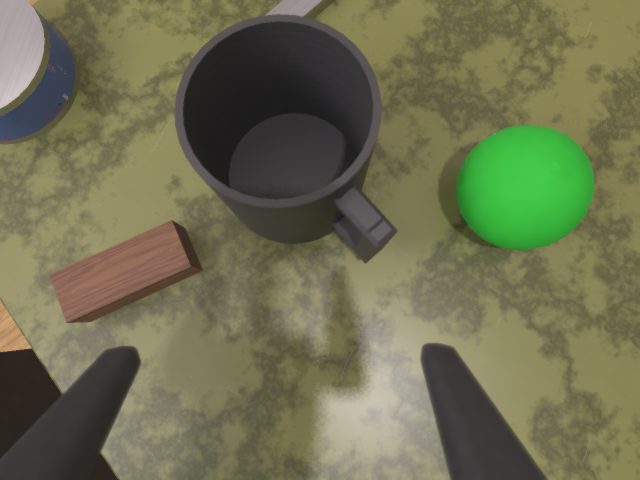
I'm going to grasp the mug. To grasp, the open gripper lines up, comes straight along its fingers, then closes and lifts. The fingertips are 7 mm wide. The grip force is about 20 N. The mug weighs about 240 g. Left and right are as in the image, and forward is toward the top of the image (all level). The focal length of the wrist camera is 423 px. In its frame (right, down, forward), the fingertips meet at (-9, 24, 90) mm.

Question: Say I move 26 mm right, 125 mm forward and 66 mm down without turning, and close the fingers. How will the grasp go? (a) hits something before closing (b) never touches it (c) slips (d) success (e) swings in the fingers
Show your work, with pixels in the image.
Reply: Open fingertips: (291, 31) and (435, 28)
Their height above the table: 92 mm
Way in: clear.
Between the pads: nothing. They close 2 mm short of it.
Answer: b

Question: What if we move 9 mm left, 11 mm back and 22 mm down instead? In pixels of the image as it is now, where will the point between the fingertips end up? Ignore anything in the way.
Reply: (254, 389)

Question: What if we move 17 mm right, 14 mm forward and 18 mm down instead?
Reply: (351, 290)

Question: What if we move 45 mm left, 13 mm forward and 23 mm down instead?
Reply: (124, 295)
